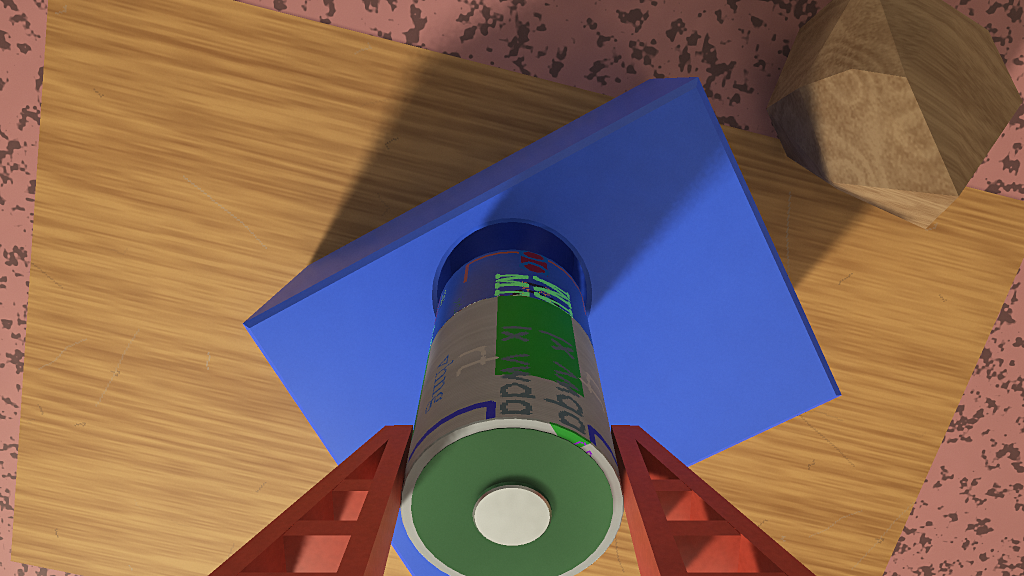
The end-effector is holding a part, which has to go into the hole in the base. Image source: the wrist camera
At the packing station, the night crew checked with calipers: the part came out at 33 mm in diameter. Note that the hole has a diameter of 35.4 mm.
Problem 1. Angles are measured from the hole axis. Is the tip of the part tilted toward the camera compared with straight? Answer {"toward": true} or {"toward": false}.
{"toward": true}

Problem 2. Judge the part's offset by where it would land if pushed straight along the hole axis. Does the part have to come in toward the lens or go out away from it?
in
